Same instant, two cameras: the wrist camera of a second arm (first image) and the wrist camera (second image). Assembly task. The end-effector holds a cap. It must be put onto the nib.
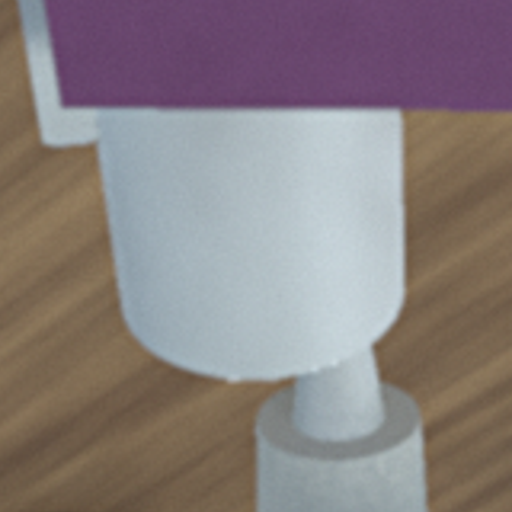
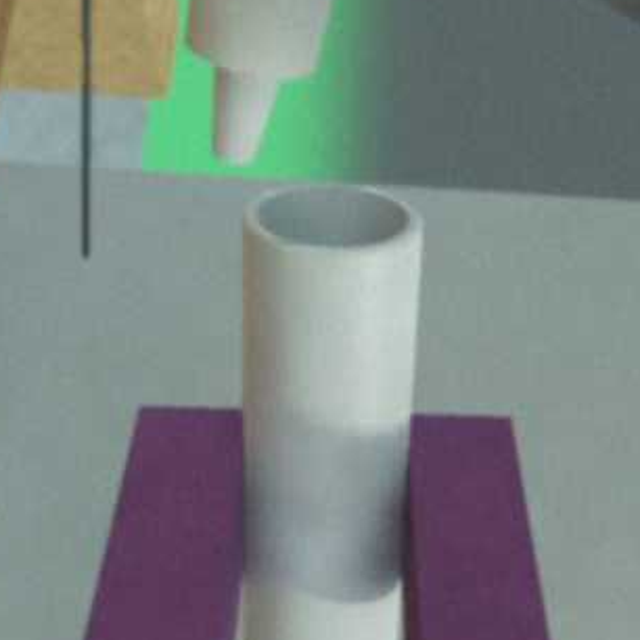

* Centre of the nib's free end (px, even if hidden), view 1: (333, 295)
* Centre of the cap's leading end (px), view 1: (264, 294)
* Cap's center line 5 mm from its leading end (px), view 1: (257, 211)
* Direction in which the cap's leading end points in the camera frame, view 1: [-0.01, 0.76, 0.65]
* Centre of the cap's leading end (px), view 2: (332, 215)
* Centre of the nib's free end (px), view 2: (232, 155)
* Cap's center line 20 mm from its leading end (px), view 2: (326, 434)
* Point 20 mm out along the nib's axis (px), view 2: (190, 383)
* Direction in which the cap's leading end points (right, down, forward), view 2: [0.06, -0.86, -0.50]
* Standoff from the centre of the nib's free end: 4 mm
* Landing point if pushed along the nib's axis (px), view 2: (344, 164)
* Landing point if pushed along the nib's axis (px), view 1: (268, 370)
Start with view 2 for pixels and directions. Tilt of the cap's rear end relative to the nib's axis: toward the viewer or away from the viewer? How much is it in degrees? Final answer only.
0°
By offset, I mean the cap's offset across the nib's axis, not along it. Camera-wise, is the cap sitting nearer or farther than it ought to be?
farther
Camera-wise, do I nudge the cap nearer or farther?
nearer
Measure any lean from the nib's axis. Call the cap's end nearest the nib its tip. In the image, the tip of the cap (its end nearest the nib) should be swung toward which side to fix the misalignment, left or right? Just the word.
right
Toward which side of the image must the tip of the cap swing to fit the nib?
Right
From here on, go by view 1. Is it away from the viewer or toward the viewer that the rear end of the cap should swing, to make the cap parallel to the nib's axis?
Away
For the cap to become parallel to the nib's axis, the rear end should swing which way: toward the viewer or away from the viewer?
Away
